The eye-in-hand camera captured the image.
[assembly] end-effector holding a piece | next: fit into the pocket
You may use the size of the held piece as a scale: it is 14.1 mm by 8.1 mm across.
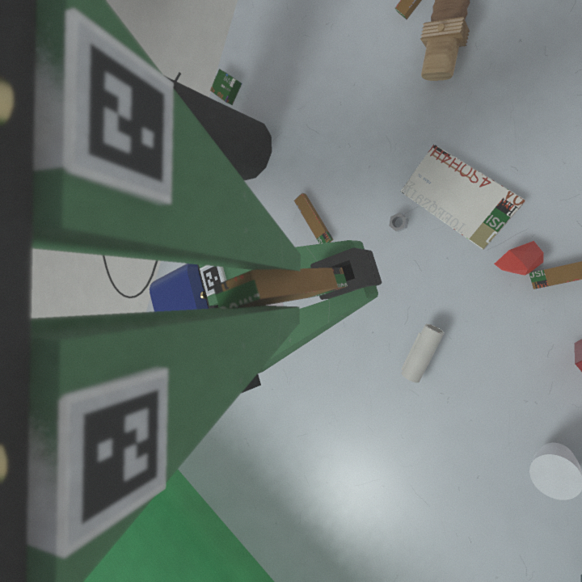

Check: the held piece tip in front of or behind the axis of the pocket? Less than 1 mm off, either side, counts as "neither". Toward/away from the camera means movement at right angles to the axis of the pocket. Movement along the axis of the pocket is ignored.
in front

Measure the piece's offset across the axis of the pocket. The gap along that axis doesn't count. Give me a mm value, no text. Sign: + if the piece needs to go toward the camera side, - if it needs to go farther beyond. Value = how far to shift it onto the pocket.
-3.3

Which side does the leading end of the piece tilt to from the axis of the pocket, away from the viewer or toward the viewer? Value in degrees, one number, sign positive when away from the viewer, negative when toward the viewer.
0

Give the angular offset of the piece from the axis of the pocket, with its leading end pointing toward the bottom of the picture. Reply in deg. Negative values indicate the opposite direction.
-1

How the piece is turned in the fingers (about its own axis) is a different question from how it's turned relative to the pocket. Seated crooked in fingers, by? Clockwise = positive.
-19°

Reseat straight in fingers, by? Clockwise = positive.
+19°
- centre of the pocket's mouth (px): (337, 274)
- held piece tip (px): (330, 282)
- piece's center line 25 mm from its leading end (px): (303, 284)
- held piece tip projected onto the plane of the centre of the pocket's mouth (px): (344, 281)
